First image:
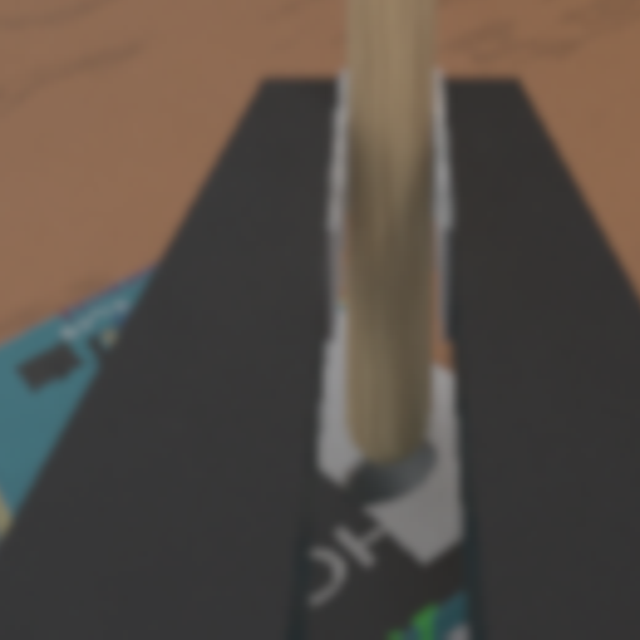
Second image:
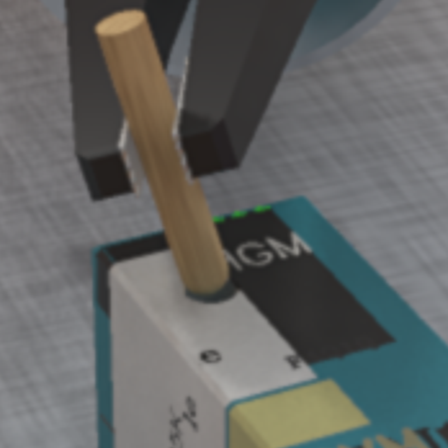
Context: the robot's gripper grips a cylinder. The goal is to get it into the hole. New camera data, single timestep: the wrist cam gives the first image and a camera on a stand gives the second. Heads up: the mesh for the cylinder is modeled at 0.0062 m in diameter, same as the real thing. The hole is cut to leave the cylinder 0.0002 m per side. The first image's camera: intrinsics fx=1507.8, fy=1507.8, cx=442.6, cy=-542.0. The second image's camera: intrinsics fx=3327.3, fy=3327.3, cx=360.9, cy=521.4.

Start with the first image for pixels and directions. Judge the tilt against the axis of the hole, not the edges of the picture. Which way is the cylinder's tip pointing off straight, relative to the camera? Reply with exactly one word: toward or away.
away
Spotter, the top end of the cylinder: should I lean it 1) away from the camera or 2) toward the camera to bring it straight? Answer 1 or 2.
1
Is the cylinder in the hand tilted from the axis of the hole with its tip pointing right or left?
left
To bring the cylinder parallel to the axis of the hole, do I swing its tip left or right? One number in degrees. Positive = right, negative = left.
15.7
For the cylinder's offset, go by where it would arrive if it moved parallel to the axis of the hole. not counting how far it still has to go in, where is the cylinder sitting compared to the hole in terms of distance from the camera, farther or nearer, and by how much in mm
farther, 1.2 mm
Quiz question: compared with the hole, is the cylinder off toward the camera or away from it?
Away from it
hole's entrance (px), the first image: (389, 470)
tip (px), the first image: (388, 455)
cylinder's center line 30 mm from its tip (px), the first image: (391, 34)
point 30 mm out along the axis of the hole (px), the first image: (271, 51)
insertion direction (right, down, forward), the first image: [0.28, 0.96, -0.05]
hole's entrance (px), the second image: (211, 288)
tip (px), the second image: (210, 291)
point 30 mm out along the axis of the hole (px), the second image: (209, 79)
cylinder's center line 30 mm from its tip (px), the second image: (139, 80)
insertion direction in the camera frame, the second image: [-0.02, 0.80, 0.59]
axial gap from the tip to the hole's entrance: 0.3 mm
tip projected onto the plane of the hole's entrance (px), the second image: (210, 293)
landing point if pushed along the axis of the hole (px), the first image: (389, 460)
